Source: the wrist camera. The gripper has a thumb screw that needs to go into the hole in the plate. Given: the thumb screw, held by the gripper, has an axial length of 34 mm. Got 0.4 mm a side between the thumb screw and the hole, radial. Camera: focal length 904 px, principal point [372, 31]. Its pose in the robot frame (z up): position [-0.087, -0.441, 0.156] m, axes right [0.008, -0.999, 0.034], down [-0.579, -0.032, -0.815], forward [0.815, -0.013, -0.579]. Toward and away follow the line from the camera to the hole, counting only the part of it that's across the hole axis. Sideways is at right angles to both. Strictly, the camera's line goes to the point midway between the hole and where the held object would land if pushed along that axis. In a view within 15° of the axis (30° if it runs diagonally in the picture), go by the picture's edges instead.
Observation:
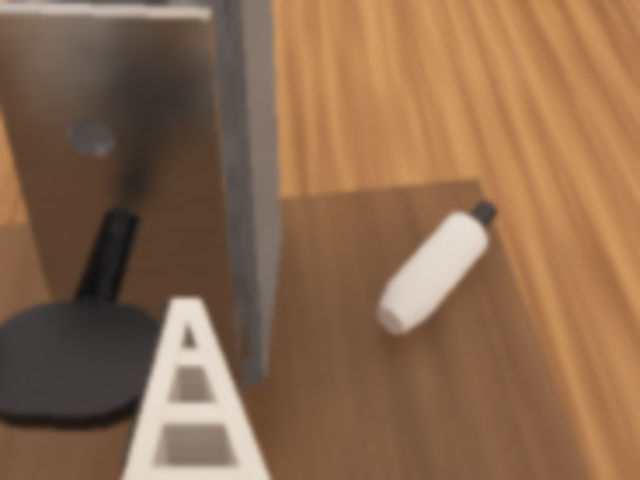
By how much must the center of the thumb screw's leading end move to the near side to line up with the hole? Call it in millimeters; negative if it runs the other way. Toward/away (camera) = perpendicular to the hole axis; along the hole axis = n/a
12.0

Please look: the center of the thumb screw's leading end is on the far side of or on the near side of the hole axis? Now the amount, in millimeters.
far side, 12.0 mm

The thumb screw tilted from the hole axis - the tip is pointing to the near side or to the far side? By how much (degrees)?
far side, 0.7°

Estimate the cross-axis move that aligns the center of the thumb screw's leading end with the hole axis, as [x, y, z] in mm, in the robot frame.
[0.0, 3.6, 14.2]

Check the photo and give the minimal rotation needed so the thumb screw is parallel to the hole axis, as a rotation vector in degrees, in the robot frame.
[0, -1, 1]

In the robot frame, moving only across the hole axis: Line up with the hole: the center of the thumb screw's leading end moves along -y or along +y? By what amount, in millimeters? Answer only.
+y, 3.6 mm

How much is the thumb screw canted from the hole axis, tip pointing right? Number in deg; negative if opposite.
1.4

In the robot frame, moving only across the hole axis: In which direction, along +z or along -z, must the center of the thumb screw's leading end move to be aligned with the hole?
+z

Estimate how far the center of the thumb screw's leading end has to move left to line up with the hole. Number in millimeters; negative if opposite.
8.4

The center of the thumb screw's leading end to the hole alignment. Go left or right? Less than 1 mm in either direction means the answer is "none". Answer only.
left
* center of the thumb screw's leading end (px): [122, 219]
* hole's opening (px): [91, 138]
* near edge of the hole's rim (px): [96, 122]
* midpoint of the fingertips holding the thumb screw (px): [79, 335]
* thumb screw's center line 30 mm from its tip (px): [62, 394]
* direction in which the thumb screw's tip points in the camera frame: [0.03, -0.56, 0.83]
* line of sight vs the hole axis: 45.1°
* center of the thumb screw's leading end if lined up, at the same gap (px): [86, 150]
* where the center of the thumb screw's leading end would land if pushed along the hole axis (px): [127, 206]
